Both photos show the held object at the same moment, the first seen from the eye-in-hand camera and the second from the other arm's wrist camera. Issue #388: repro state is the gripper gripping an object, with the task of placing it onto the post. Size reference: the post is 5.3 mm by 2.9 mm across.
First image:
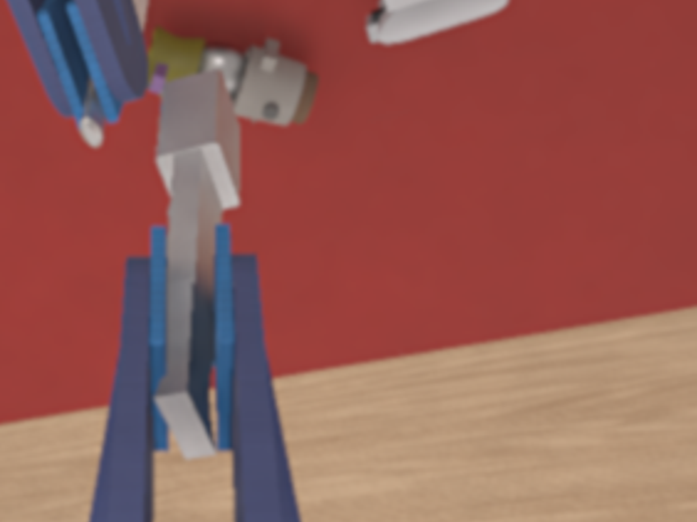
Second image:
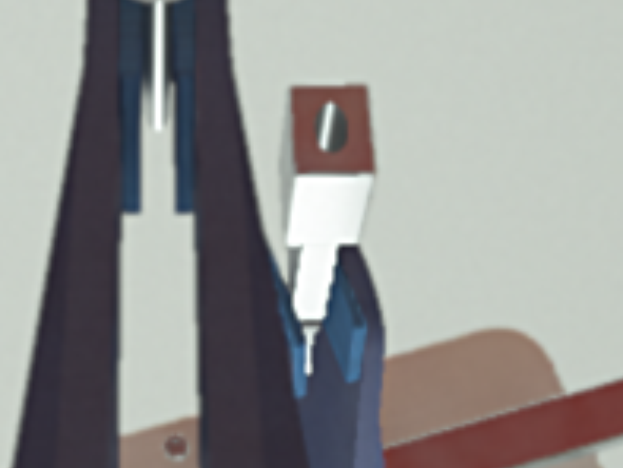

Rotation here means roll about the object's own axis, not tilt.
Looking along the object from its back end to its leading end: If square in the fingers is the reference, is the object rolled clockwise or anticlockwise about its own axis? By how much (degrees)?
Anticlockwise, 16.4 degrees
